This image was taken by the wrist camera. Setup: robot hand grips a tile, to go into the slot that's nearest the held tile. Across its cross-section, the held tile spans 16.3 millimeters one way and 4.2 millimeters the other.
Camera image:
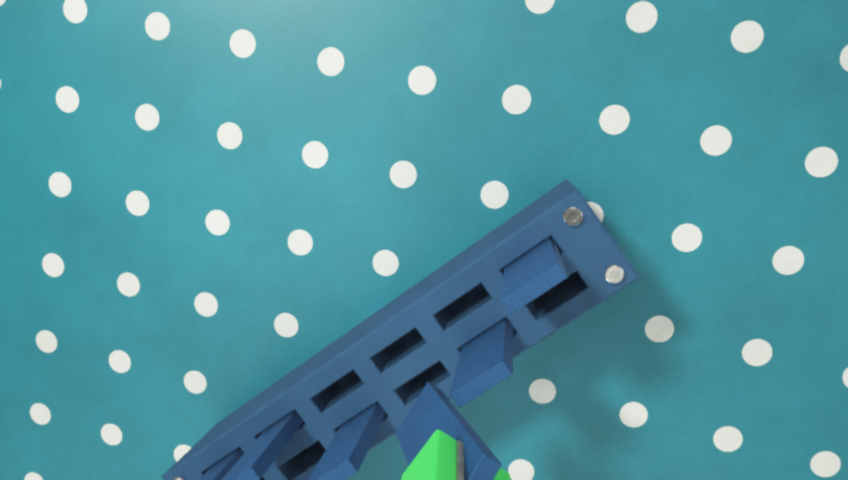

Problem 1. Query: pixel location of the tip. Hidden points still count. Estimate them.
[418, 411]

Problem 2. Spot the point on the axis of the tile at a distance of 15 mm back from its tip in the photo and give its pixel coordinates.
[428, 429]

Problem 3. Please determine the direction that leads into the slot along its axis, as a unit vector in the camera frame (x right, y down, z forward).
[0.15, -0.17, 0.97]

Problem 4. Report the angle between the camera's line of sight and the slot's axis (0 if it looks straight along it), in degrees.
25°

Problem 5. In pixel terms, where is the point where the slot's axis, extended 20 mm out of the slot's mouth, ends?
[411, 412]

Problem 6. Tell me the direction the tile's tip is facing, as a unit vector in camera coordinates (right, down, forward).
[-0.18, -0.01, 0.98]

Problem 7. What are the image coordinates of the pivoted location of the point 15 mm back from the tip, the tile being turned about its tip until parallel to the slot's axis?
[408, 438]

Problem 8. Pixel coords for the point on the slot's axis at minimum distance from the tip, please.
[408, 418]

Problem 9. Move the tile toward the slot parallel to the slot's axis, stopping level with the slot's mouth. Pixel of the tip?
[430, 377]

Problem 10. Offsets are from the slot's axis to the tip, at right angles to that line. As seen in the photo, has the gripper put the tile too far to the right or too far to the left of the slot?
It has put it too far to the right.

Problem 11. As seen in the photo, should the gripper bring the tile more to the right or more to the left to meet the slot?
It should bring it more to the left.

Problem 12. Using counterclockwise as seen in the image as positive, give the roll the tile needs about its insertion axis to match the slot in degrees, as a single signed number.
-21

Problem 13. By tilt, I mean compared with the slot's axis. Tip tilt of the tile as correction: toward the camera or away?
As correction, the tip should be tilted 15° toward the camera.

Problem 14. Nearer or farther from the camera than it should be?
nearer

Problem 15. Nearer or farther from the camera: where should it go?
farther

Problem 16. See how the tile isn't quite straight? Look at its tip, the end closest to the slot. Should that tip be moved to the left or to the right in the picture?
Right

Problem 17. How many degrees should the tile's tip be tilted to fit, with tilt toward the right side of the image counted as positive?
15°
